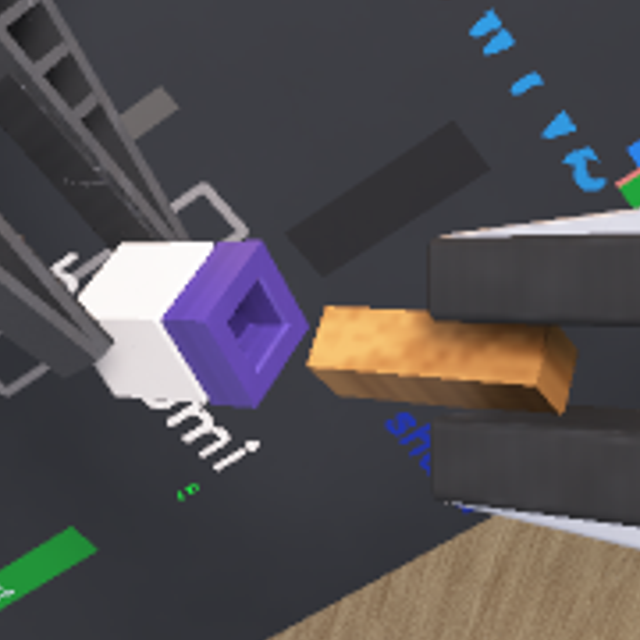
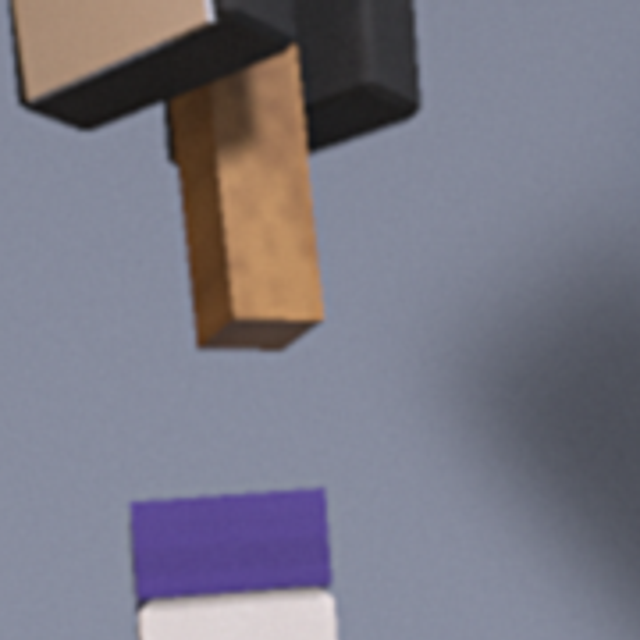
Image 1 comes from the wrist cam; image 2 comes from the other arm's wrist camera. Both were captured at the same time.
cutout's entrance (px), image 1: (259, 324)
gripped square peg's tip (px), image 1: (331, 351)
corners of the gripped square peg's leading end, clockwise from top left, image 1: (325, 306), (356, 336), (338, 395), (306, 366)
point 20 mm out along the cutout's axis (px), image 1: (407, 328)
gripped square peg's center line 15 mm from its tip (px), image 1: (458, 360)
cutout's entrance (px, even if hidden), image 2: (221, 509)
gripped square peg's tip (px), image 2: (259, 335)
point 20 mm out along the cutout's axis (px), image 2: (199, 232)
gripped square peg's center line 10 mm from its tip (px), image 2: (245, 199)
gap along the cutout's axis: 12.4 mm
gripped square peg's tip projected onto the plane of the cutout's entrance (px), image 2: (272, 505)
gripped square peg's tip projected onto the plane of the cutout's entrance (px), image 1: (243, 347)

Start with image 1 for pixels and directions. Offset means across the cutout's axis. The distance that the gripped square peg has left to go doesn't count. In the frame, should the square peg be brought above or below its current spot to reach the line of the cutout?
Above

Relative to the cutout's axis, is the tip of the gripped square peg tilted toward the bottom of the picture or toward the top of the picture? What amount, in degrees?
1.4° up

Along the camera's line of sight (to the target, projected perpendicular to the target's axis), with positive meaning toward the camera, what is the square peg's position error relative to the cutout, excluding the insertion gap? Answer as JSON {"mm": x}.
{"mm": 2.7}

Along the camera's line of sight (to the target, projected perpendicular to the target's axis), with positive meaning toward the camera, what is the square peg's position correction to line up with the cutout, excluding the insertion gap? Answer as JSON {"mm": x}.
{"mm": -2.7}

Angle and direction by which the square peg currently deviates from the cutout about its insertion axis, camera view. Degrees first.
19.3° counterclockwise

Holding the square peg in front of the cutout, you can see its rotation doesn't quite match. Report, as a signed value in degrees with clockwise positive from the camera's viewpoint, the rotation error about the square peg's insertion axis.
-19.3 degrees

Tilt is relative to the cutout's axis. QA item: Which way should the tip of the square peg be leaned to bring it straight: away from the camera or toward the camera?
The tip should be leaned 3.2° away from the camera.

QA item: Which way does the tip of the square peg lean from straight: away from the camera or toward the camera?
The tip leans 3.2° toward the camera.

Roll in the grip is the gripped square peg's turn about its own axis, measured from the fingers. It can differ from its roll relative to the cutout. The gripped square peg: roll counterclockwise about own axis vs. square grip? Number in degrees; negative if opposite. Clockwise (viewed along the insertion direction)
-29.6

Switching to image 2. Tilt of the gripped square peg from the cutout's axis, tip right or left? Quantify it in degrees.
1.6° right
